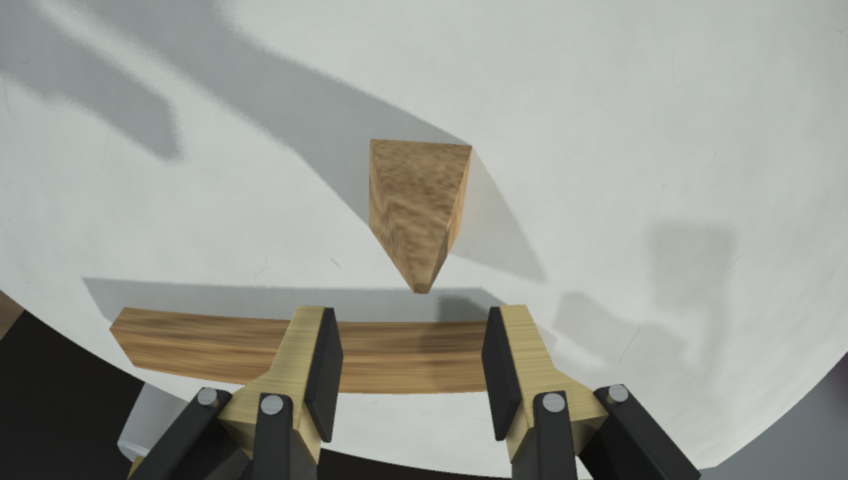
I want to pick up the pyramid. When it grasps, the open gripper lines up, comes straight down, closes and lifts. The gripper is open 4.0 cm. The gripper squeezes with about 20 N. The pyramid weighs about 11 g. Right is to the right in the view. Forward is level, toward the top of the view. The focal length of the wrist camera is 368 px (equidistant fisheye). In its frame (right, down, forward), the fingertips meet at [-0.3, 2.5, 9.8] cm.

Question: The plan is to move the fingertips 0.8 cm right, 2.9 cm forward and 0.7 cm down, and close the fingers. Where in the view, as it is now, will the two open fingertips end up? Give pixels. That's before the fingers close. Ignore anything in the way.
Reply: [357, 230] and [522, 230]

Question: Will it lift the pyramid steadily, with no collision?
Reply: Yes
